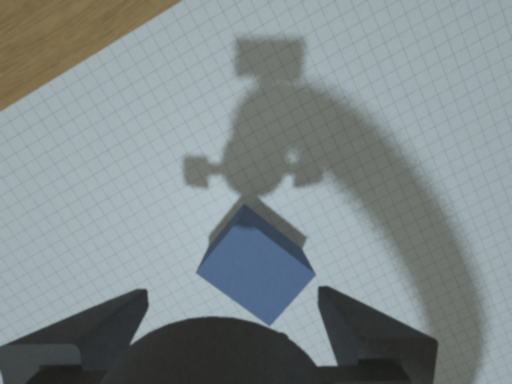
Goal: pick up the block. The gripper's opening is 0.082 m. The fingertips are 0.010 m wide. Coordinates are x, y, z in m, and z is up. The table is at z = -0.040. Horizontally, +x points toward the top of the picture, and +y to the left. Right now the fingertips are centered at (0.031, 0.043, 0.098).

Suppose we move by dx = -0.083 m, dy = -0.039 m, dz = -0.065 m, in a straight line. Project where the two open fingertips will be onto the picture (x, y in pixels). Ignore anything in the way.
(238, 342) and (338, 340)

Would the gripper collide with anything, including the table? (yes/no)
no

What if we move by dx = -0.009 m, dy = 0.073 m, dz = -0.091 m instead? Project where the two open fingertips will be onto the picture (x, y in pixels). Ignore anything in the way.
(112, 245) and (206, 244)

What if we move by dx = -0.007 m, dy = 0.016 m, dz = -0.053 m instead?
(159, 262) and (274, 261)
